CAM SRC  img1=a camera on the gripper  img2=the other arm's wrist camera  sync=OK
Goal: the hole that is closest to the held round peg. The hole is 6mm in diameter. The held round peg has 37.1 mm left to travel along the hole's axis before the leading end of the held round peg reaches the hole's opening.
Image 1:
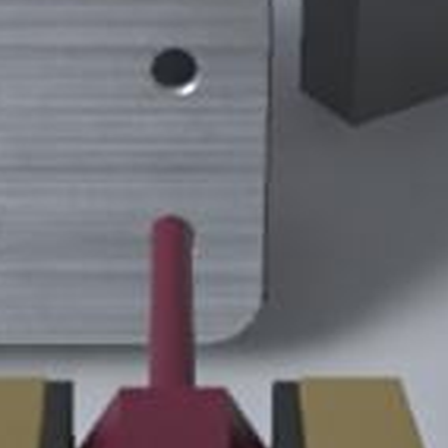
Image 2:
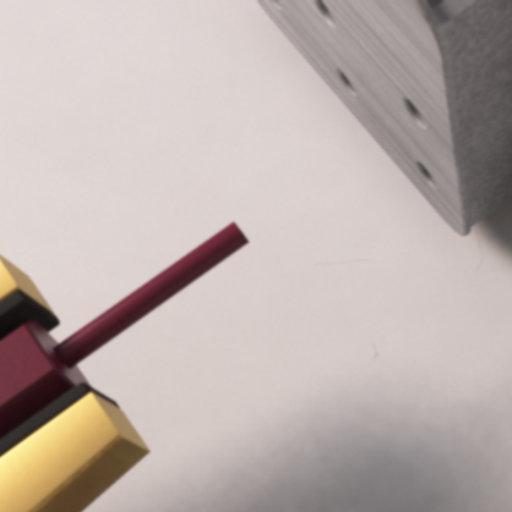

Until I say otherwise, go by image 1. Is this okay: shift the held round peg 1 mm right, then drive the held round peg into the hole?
Yes. It's already straight, so go ahead.

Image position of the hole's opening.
(174, 71)

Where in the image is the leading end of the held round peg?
(171, 233)

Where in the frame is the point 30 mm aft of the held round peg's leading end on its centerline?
(172, 413)

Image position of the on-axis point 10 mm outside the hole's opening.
(175, 109)

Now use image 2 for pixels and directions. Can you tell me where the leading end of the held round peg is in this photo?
(241, 231)

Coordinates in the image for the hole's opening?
(414, 113)

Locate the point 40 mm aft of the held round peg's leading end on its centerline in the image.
(40, 373)

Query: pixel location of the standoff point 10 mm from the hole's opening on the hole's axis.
(369, 145)

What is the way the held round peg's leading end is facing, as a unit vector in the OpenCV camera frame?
[0.78, -0.60, 0.20]

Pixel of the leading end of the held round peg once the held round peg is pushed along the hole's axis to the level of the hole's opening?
(412, 111)

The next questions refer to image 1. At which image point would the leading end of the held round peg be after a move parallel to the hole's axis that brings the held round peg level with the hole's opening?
(170, 71)

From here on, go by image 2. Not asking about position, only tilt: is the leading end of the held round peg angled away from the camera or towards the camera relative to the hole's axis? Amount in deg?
0°
